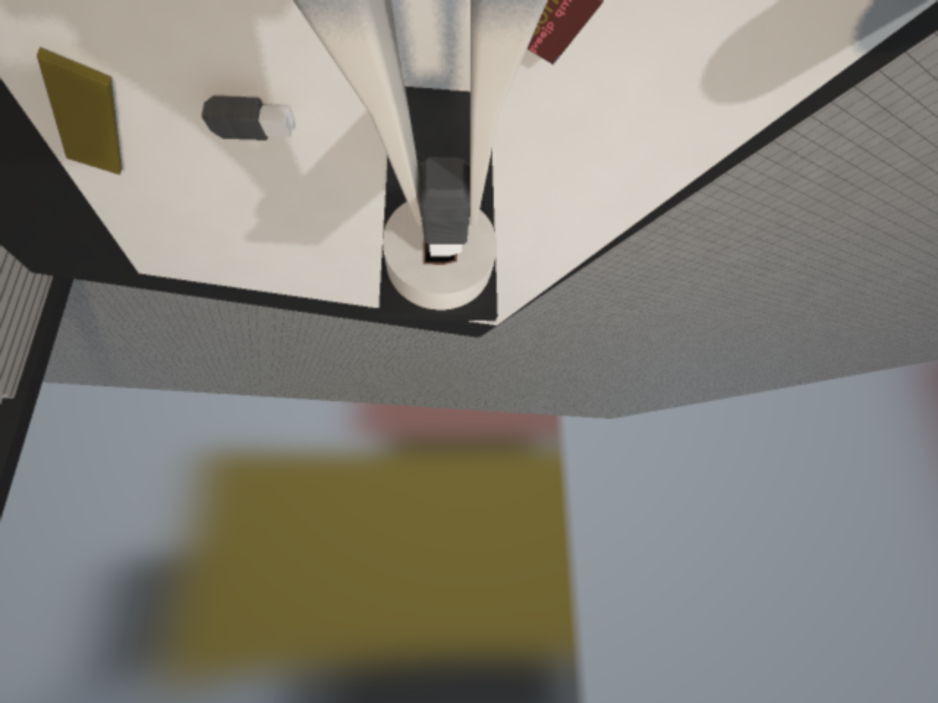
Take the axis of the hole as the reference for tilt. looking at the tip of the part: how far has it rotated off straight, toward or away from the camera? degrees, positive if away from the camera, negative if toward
+4°

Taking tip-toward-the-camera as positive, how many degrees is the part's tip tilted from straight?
-4 degrees

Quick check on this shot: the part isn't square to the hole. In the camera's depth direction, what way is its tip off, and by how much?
Away from the camera, 4°

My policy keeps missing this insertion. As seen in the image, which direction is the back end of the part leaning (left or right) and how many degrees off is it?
Left, 3 degrees

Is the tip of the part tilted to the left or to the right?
The tip is tilted to the right.

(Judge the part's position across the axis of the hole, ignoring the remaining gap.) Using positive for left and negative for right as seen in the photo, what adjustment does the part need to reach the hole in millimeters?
+2.7 mm

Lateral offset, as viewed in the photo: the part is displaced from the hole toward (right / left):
Right
